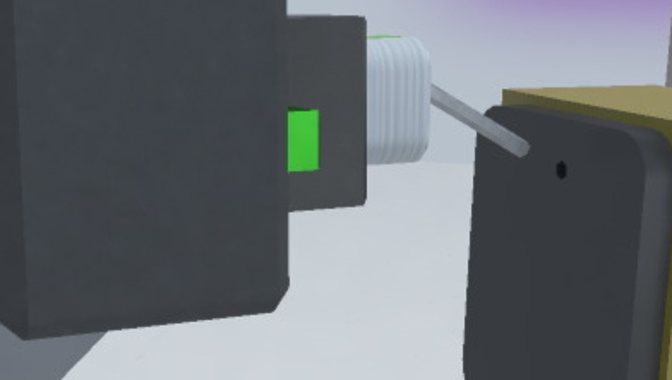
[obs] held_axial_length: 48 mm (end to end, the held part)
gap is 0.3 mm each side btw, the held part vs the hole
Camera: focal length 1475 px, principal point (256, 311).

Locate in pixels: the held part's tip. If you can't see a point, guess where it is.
(524, 150)
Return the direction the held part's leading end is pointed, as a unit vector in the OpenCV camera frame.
[0.79, 0.38, 0.48]
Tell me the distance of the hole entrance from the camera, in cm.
29.8 cm
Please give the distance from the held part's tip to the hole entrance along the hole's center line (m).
0.0089 m
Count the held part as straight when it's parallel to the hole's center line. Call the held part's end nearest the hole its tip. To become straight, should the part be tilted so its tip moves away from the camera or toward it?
It should be tilted so its tip moves toward the camera.
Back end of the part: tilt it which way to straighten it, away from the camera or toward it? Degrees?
Away from the camera, 6°
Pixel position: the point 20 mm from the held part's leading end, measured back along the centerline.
(449, 104)
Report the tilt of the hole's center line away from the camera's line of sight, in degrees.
54°
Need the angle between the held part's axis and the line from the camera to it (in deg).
55°
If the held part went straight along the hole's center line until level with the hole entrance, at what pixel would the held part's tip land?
(562, 148)
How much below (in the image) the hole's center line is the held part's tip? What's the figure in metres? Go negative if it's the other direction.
-0.0042
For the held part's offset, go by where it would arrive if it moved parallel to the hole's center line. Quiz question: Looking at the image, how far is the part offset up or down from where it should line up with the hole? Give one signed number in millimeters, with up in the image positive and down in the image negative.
+4.2 mm
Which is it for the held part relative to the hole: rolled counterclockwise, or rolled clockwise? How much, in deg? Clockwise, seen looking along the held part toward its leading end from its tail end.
Hard to tell from this view: somewhere between 18° clockwise and 21° counterclockwise. I'd look again from closer, or from another side.
